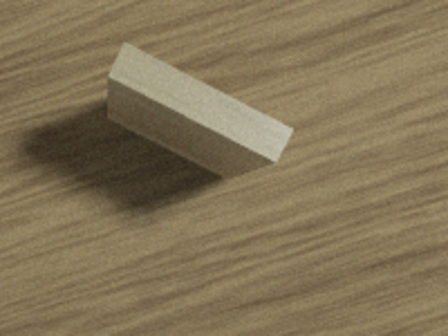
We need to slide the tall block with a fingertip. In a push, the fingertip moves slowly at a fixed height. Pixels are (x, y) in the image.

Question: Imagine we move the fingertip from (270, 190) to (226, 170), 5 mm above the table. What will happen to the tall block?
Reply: It slides along with almost no turn.
